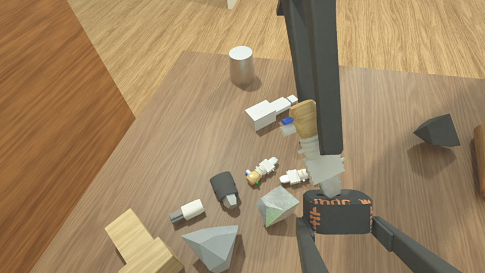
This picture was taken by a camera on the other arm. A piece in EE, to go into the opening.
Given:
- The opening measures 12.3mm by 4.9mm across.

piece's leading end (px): (333, 194)
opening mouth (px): (328, 194)
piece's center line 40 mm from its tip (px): (306, 120)
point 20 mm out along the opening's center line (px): (328, 156)
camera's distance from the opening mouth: 14.4 cm
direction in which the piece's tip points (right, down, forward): [0.39, 0.90, 0.22]
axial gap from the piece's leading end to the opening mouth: 2.2 mm
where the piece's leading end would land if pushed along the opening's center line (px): (333, 199)
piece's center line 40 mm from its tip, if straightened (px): (334, 112)
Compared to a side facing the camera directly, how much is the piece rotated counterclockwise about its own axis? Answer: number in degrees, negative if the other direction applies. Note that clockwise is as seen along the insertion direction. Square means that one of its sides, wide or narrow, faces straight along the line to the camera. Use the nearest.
18
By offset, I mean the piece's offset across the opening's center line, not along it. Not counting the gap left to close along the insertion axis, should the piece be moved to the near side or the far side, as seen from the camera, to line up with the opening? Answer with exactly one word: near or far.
far
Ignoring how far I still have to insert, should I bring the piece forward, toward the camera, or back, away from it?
I should bring it back.
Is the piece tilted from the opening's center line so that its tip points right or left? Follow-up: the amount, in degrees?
right, 17°
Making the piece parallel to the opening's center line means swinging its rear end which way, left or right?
right
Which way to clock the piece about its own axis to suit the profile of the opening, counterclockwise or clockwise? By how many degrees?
clockwise, 7°
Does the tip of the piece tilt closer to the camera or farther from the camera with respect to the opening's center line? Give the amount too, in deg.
farther, 16°
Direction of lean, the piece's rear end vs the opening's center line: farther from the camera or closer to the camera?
closer
